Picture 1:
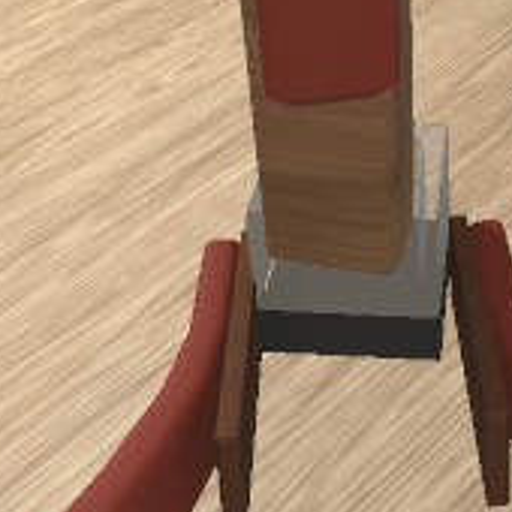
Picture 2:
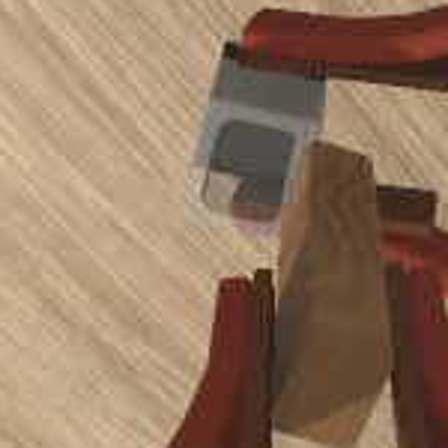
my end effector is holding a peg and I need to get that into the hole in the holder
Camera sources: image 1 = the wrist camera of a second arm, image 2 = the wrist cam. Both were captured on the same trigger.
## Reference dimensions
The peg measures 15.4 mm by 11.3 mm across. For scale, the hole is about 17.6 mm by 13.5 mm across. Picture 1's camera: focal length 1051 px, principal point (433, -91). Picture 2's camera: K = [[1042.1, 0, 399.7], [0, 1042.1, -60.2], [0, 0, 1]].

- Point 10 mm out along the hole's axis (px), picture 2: (242, 205)
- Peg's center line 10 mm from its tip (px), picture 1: (337, 162)
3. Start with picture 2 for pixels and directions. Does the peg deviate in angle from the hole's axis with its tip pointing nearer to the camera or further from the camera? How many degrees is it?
Further, 1°
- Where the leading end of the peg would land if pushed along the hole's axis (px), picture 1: (342, 236)
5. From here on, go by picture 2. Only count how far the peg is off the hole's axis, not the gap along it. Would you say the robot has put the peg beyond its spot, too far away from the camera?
Yes
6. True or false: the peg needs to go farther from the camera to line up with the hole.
False
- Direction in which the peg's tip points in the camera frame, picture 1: [0.00, 0.89, 0.47]
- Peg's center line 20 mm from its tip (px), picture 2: (328, 259)
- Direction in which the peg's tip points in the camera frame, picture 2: [-0.08, -0.29, 0.95]
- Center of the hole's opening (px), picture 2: (249, 172)
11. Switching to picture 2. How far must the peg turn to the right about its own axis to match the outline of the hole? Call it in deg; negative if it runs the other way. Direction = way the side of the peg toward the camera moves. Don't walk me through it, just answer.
-6
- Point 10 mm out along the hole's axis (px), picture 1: (346, 99)
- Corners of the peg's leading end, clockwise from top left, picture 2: (310, 137), (376, 158), (341, 237), (277, 217)
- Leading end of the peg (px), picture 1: (341, 229)
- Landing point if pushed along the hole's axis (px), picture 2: (326, 184)
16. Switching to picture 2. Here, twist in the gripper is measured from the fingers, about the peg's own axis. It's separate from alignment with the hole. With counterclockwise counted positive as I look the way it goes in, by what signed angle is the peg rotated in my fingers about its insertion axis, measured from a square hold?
-23°
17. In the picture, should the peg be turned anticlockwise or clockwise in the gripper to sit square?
anticlockwise
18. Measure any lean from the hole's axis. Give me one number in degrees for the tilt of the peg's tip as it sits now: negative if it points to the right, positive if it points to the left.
+3°
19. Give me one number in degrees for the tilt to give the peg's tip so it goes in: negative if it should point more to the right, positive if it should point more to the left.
-3°
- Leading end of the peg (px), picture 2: (326, 188)
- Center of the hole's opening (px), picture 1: (351, 165)
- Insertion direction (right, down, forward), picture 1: [0.03, 0.90, 0.43]
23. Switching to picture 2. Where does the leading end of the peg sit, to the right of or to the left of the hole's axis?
Right
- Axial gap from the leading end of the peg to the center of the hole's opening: 1.0 mm
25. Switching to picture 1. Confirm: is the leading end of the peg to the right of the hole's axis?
No
